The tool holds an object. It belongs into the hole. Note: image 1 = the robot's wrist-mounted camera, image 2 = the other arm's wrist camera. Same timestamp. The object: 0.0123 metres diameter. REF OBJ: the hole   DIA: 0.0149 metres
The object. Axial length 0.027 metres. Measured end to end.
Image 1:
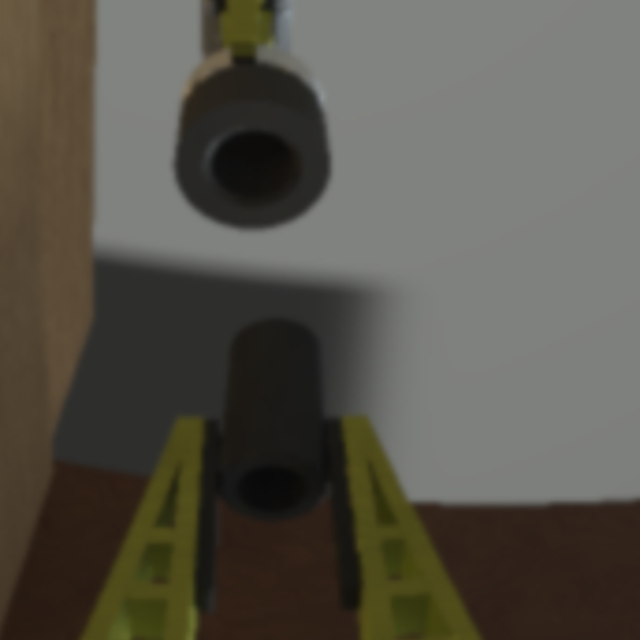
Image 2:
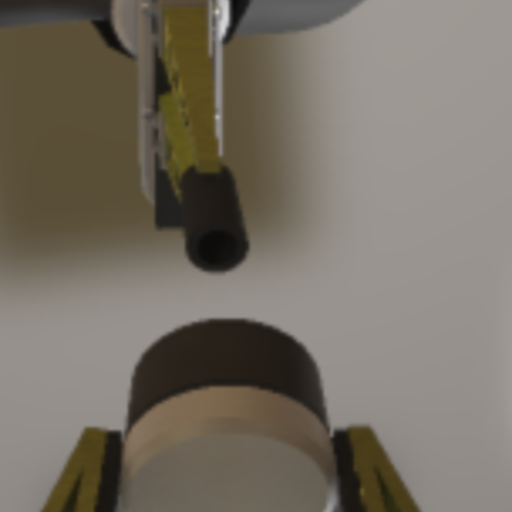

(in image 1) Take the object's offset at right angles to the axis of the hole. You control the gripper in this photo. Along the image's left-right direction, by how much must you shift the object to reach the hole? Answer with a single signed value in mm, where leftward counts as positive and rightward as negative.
+3 mm
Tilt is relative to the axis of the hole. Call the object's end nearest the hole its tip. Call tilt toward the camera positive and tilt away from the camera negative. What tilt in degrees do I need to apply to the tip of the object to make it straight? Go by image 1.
+4°
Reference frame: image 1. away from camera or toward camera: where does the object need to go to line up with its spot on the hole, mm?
away from camera, 1 mm
